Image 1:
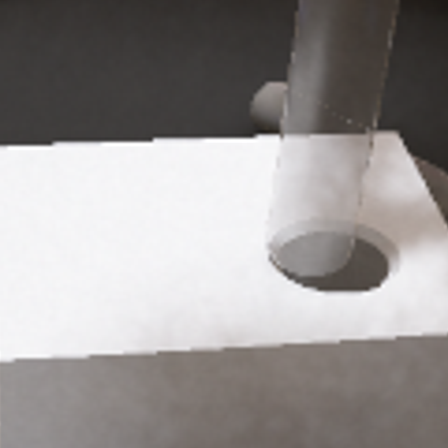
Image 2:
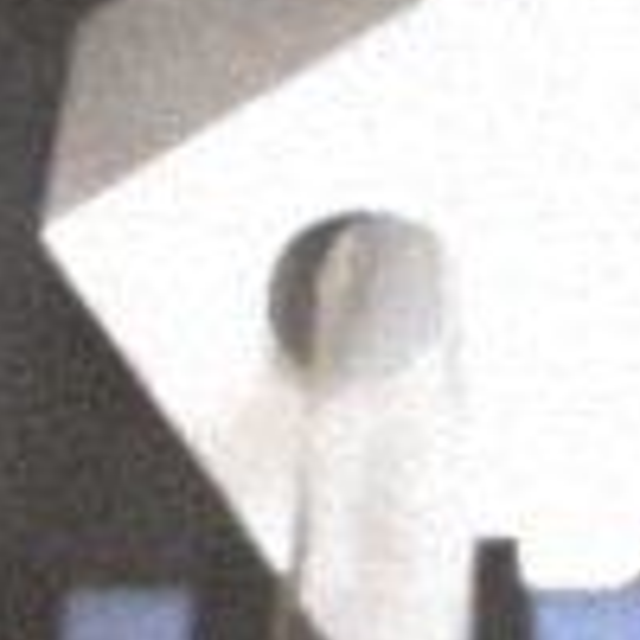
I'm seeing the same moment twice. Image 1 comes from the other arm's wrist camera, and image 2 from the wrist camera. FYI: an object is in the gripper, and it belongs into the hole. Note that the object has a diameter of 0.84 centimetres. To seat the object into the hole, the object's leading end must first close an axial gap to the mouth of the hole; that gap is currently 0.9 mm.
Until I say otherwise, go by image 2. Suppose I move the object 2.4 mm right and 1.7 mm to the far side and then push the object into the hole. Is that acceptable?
Not yet. That move goes the wrong way. Tilt the object's back end 4° right and 4° to the far side, pivoting on its tip. Shift the object 2.4 mm left and 1.7 mm to the far side. Then slide it straight in.
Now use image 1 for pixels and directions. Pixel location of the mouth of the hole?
[334, 254]
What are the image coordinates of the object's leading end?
[307, 251]
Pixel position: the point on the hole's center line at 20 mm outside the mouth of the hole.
[355, 69]
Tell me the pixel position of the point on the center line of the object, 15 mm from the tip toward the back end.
[329, 121]
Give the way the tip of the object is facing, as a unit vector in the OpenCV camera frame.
[-0.08, 0.80, 0.59]
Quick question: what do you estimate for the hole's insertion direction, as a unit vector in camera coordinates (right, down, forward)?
[-0.04, 0.85, 0.52]
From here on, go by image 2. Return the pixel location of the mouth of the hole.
[357, 304]
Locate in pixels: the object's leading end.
[396, 279]
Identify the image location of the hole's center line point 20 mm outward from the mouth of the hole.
[371, 457]
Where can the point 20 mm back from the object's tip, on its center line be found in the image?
[388, 409]
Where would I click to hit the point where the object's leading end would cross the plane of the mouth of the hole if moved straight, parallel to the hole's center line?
[395, 273]
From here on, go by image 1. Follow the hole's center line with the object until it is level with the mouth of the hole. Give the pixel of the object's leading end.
[306, 258]
